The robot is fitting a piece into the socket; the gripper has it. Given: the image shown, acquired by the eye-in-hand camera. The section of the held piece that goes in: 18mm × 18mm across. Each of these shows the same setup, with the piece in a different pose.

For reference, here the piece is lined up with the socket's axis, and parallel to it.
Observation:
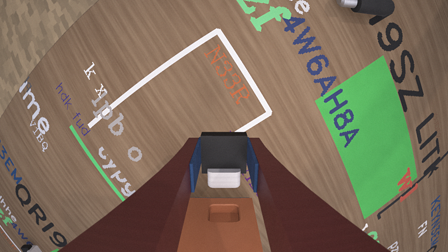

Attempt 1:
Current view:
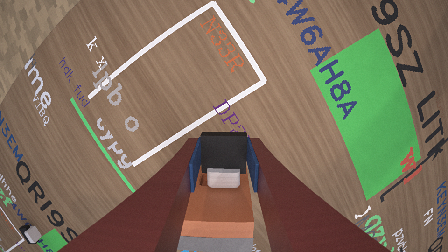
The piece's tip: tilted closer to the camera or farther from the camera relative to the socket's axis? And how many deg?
0°
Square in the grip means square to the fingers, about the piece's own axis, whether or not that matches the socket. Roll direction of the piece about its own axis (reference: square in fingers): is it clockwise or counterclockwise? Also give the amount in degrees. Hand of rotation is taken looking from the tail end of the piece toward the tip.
clockwise, 2°
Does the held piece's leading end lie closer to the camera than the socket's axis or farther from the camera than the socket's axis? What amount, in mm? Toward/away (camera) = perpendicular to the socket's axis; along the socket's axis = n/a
closer, 6 mm
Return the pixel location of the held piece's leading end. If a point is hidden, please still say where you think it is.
(224, 180)

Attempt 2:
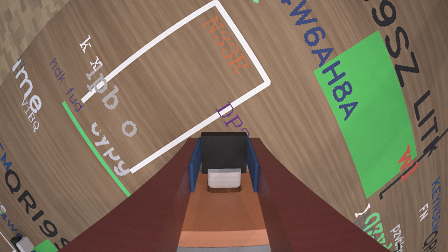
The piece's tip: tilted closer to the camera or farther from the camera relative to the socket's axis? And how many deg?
0°
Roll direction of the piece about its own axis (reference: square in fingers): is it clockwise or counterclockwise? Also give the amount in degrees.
counterclockwise, 2°
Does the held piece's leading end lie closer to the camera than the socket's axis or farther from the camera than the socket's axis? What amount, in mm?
0 mm
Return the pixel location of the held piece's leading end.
(223, 180)

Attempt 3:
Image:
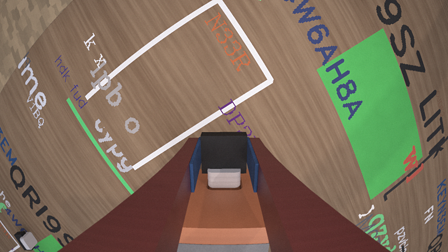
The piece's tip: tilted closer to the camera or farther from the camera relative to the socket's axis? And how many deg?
0°
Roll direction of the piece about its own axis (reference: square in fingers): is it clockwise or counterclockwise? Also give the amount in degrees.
0°
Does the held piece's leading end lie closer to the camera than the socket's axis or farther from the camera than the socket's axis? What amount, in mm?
0 mm
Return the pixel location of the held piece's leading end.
(224, 180)

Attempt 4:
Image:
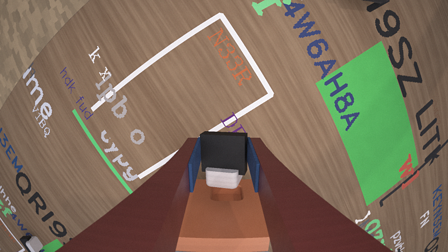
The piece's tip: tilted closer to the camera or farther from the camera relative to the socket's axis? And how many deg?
closer, 2°
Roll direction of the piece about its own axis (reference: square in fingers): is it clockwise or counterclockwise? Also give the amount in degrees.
clockwise, 16°
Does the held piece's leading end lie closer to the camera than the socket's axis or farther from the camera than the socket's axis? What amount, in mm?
closer, 5 mm
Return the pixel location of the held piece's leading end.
(224, 181)

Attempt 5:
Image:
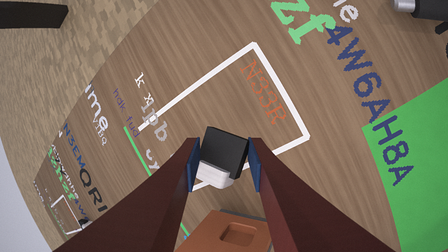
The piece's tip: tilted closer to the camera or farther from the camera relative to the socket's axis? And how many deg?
closer, 10°
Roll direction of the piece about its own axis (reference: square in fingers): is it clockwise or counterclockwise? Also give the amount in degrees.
clockwise, 26°
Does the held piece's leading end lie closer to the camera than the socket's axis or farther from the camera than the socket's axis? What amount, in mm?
farther, 5 mm
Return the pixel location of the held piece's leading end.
(214, 180)

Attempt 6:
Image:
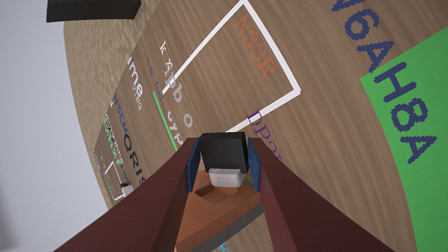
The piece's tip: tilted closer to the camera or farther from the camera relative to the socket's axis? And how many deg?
farther, 7°
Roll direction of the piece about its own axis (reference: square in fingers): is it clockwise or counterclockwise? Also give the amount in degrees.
clockwise, 18°
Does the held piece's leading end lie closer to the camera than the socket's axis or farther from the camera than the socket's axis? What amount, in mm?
farther, 5 mm
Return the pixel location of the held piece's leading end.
(230, 178)

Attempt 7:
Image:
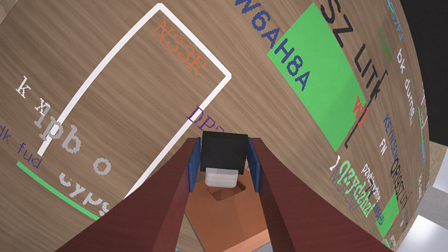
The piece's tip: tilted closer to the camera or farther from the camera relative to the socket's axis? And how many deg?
farther, 7°
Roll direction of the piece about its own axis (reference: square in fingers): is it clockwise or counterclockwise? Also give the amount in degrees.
counterclockwise, 1°
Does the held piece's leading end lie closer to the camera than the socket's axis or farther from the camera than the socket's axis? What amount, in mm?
farther, 5 mm
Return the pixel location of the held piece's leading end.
(220, 178)
